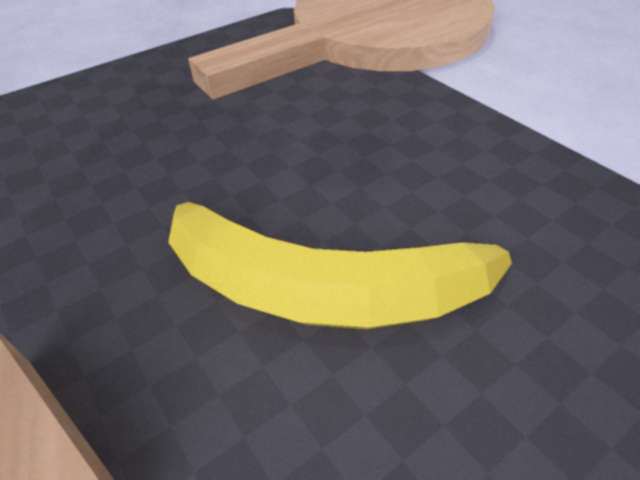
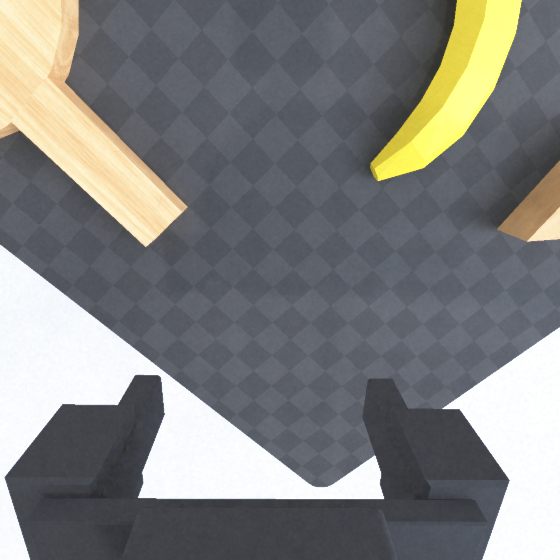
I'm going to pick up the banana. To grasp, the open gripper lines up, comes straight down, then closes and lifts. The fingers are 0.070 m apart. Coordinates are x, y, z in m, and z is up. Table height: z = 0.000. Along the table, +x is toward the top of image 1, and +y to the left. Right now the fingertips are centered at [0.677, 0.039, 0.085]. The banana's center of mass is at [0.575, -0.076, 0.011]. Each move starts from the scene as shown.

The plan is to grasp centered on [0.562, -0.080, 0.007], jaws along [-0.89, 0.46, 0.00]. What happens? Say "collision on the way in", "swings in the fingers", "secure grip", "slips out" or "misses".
secure grip

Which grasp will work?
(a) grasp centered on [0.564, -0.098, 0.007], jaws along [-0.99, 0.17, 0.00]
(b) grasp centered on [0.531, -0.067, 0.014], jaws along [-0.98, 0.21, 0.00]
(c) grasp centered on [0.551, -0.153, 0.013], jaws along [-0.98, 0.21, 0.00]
(a)

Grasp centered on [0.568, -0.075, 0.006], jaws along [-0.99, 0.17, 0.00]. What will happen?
It's held firmly, and lifts cleanly.

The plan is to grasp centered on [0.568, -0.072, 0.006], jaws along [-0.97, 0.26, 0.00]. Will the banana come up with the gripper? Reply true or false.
true

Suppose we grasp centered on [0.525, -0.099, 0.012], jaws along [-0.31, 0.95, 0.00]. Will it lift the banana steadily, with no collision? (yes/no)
no

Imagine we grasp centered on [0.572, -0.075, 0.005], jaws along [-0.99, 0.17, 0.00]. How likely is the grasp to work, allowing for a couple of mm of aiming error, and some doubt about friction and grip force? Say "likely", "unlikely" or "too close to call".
likely

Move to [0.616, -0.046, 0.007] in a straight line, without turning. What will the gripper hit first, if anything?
The banana

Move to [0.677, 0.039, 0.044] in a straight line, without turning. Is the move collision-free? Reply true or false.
true
